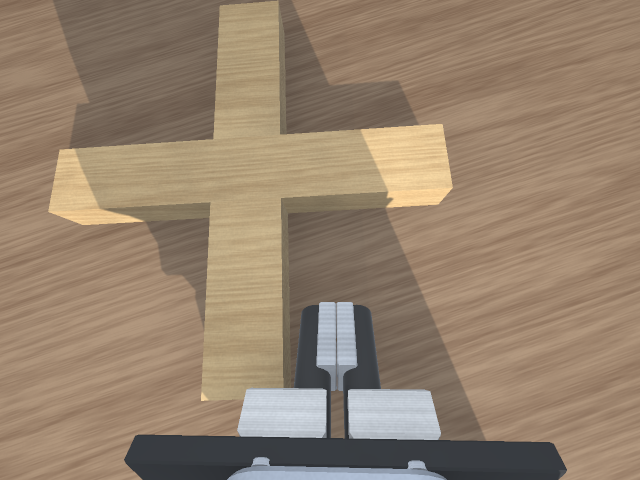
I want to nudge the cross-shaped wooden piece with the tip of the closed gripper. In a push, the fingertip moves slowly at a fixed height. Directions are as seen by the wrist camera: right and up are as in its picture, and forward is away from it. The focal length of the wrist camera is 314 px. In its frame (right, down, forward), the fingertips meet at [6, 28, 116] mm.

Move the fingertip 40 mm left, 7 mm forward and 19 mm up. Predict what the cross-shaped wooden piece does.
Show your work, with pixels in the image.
The push goes from [336, 315] to [232, 261].
In the image, it goes mostly left.
The center of mass is at [251, 177].
The push's line passes below the center of mass.
Pushing left, below the center of mass, turns it clockwise.
Answer: It slides, and turns clockwise by about 20° (seen from above).

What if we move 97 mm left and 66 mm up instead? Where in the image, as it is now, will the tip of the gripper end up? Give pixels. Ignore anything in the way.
[73, 135]

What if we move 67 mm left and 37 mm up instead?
[153, 215]
